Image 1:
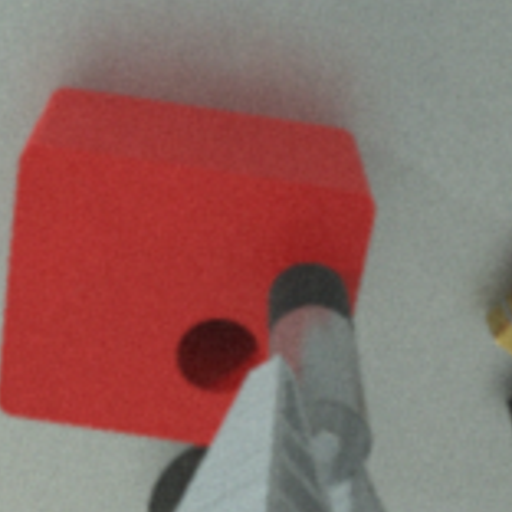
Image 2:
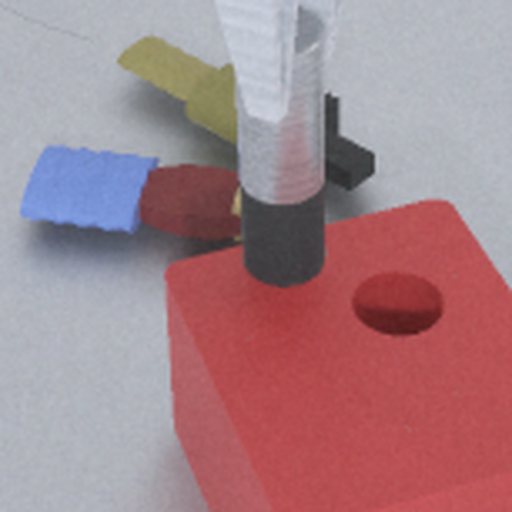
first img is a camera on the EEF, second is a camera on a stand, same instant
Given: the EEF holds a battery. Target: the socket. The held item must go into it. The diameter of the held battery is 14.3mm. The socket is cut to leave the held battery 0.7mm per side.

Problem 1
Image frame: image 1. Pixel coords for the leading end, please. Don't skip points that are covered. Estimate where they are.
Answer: [308, 298]
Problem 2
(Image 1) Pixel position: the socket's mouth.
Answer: [218, 356]
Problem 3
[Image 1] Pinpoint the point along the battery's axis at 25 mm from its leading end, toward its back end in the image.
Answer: [314, 362]
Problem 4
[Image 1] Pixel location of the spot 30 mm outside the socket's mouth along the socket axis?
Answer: [216, 442]
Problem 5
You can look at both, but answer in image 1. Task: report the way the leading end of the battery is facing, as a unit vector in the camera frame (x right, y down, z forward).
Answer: [0.04, -0.35, 0.94]
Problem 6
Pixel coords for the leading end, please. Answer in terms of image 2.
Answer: [284, 259]
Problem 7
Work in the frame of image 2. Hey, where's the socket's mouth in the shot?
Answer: [397, 303]
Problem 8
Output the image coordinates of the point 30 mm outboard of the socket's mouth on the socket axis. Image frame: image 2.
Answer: [401, 166]
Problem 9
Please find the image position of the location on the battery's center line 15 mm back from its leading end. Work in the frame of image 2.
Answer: [282, 194]
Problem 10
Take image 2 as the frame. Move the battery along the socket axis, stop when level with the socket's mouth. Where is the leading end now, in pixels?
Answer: [284, 273]
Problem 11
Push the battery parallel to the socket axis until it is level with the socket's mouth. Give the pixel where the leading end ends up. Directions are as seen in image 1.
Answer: [307, 291]
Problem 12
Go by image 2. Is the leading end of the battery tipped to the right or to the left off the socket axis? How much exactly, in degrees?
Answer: 0°
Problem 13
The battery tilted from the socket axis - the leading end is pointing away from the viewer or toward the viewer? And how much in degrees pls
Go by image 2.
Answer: 1° away
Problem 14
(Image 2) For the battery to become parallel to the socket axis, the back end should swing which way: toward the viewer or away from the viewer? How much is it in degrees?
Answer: 1° away
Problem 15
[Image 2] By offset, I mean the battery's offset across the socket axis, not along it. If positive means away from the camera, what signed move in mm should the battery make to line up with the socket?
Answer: -6.8 mm
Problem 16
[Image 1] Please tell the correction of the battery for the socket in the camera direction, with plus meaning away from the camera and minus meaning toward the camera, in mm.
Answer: +12.3 mm
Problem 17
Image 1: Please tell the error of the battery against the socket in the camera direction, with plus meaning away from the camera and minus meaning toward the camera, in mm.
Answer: -12.3 mm
